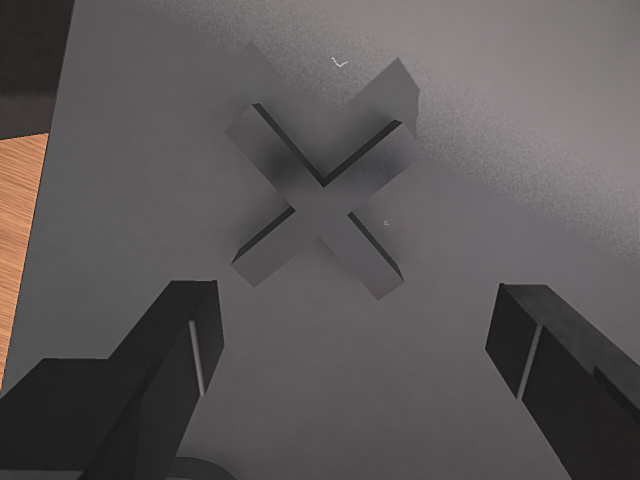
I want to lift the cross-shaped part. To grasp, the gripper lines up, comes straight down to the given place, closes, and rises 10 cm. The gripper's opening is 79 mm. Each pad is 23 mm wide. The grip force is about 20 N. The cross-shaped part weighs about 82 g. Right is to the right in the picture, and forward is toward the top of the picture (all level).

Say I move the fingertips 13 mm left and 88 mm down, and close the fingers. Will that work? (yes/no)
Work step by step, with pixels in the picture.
Open fingertips: [240, 217] and [392, 219]
Their height above the table: 24 mm
Way in: clear.
Between the pads: nothing. They close 2 mm short of it.
Answer: no
